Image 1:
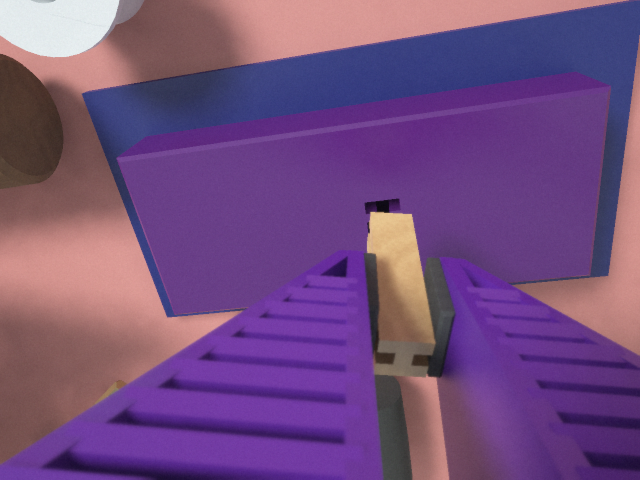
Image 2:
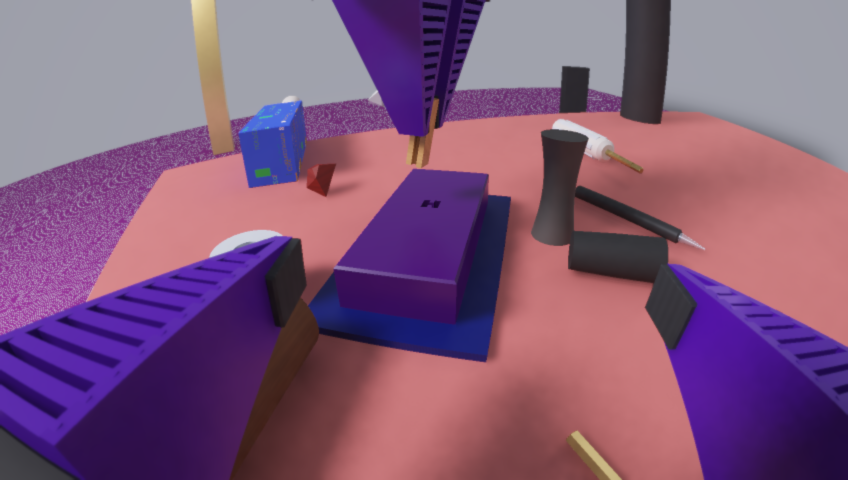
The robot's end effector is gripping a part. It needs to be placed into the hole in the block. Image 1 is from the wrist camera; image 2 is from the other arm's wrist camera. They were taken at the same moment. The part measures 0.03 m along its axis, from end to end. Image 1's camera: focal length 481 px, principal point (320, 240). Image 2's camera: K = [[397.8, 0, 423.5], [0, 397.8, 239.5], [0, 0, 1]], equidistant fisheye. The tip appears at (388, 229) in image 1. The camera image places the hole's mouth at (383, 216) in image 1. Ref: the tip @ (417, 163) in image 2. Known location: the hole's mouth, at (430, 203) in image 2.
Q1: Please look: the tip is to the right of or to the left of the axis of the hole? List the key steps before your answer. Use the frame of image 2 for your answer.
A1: Tip at (417, 163), hole at (430, 203)
Gap along the axis ≈ 18.4 mm
Pushed straight in, it lands at (418, 202)
Its miss has a component of 12.4 px left
Scale that way ≈ 2.21 px/mm
Offset = 12.4 / 2.21 = 5.6 mm
So: Left
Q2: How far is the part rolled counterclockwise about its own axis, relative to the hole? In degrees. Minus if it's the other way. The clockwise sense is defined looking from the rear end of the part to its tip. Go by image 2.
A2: -12
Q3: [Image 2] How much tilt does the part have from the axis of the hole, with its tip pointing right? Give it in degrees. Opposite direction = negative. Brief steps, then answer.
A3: Tip at (417, 163)
10 mm back along its center line: (420, 142)
If it were straight, that would be at (416, 141)
The difference has a component of 4.0 px right
At about 2.35 px/mm, that's 4.0 / 2.35 = 1.7 mm
Its rear end leans asin(1.7 / 10) = 10° that way, so its tip points left
So: -10
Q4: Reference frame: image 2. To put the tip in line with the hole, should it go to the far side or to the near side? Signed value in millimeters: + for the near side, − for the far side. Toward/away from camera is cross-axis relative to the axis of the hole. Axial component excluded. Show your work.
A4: Image 2: tip at (417, 163), hole at (430, 203)
Image 1: tip at (388, 229), hole at (383, 216)
Let g be the gap along the axis, d the offset away from image 2's camera, and s the offset to the right in image 2
s ≈ -5.6 mm
In image 2 it looks 17.6 mm out along the axis: 0.91 g + 0.41 d + 0.01 s = 17.6
In image 1 it looks 0.7 mm across the axis (right is positive): 0.97 d + 0.26 s = 0.7
Solving: g = 18.4 mm, d = 2.2 mm
So: 2.2
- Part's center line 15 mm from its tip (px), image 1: (395, 285)
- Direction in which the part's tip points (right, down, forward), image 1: [0.04, -0.62, 0.79]
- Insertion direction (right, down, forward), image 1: [0.07, -0.47, 0.88]
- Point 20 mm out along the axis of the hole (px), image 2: (430, 161)
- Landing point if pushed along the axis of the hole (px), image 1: (384, 191)
